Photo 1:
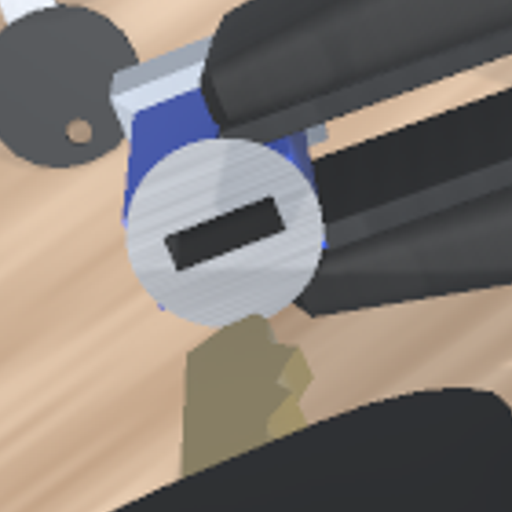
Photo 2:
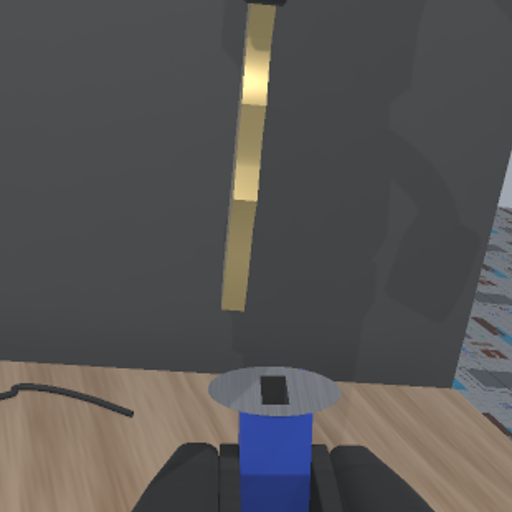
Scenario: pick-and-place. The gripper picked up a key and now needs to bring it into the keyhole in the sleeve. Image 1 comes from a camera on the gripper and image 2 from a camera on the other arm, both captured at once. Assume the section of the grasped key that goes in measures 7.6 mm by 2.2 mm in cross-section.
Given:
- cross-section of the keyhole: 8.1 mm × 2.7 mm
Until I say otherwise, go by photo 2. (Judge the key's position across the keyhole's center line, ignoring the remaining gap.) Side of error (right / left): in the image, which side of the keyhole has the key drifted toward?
Left
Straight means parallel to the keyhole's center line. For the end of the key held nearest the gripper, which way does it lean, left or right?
right
